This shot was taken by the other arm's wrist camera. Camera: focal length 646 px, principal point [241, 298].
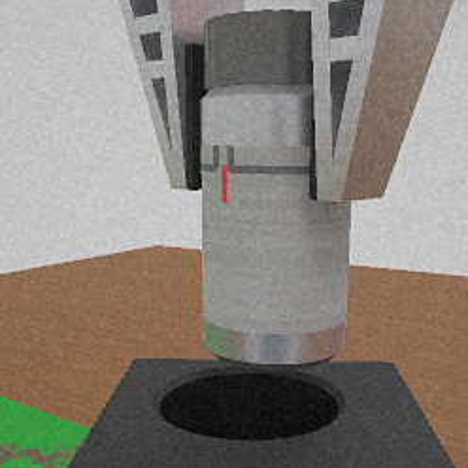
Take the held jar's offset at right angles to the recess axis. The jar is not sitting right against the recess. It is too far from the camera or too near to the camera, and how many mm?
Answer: Too far from the camera, by 4.1 mm.

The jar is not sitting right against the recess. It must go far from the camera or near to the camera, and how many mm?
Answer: Near to the camera, by 4.1 mm.

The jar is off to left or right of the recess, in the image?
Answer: Right

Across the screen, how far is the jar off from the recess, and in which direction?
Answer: 5.2 mm to the right
